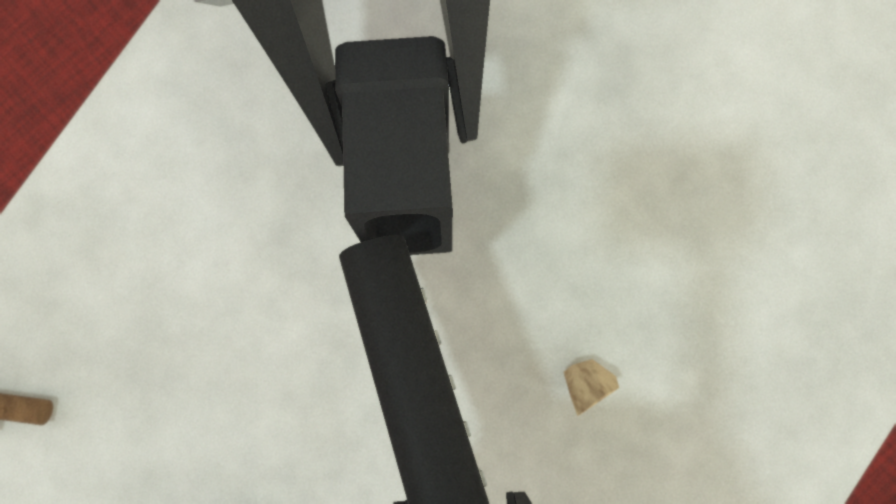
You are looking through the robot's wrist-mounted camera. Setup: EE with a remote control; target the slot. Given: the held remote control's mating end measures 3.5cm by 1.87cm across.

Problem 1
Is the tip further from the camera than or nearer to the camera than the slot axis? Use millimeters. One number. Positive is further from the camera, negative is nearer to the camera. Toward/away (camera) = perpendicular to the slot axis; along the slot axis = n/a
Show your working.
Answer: Tip at [374, 257], slot at [405, 235]
Gap along the axis ≈ 2.7 mm
Pushed straight in, it lands at [373, 249]
Its miss has a component of 11.9 px further from the camera
Scale that way ≈ 0.99 px/mm
Offset = 11.9 / 0.99 = 12.0 mm
Final answer: 12.0
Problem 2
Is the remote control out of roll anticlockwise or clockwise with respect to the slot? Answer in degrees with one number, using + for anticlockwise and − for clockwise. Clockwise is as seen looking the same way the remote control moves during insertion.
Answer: -6
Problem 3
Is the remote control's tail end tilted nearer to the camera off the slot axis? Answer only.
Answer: Yes
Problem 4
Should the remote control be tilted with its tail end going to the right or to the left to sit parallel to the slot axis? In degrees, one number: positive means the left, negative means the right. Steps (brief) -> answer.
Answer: Tip at [374, 257]
50 mm back along its center line: [425, 428]
If it were straight, that would be at [380, 437]
The difference has a component of 44.9 px to the right
At about 3.73 px/mm, that's 44.9 / 3.73 = 12.0 mm
Its tail end leans asin(12.0 / 50) = 14° that way, so its tip points to the left
Final answer: 14
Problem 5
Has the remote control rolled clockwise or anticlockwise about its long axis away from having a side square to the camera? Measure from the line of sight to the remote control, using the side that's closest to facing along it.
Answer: Clockwise
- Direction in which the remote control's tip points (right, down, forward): [-0.31, -0.92, 0.25]
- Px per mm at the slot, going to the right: 3.6
